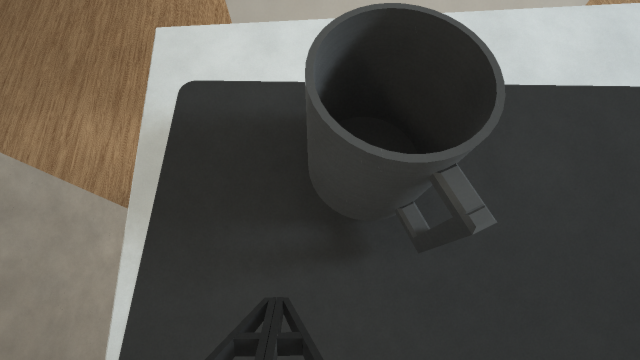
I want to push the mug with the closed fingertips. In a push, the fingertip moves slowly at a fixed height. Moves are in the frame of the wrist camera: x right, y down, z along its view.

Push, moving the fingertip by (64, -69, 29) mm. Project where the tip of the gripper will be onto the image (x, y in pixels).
(429, 121)

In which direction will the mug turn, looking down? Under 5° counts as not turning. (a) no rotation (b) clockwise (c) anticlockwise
c

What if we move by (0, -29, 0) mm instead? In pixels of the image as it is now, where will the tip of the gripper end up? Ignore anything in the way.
(277, 219)

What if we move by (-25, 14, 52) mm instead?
(243, 287)

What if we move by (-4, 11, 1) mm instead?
(265, 335)
